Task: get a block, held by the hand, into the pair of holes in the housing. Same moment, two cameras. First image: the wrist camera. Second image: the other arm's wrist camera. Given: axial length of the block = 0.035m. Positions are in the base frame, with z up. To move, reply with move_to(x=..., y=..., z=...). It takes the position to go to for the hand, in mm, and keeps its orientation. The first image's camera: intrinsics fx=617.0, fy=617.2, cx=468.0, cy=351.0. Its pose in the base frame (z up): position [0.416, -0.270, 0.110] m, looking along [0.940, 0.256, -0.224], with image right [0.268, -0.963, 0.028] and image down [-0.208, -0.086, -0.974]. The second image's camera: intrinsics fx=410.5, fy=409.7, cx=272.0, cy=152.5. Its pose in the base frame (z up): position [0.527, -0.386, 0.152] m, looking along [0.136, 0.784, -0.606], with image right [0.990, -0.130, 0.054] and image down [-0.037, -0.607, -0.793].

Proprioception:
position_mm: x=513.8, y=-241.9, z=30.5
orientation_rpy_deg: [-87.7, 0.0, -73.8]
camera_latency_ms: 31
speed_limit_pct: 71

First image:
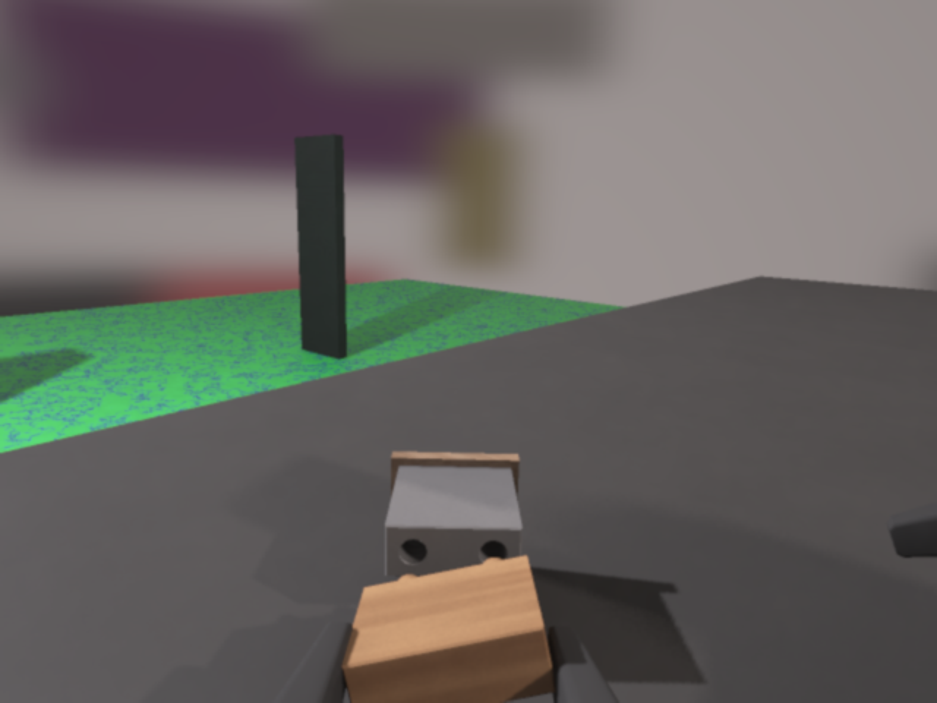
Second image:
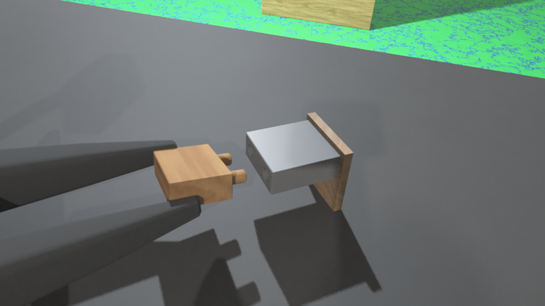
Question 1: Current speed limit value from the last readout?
71%
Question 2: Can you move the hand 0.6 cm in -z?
move_to(x=513.8, y=-241.9, z=24.5)
